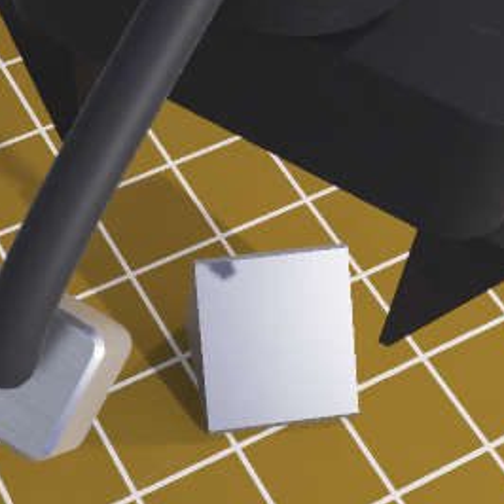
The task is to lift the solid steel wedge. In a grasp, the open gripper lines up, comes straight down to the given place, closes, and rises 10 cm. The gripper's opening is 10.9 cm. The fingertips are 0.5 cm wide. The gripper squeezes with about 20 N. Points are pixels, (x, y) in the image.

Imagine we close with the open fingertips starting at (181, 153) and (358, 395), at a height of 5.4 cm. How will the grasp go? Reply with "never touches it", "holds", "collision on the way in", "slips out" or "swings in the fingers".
never touches it
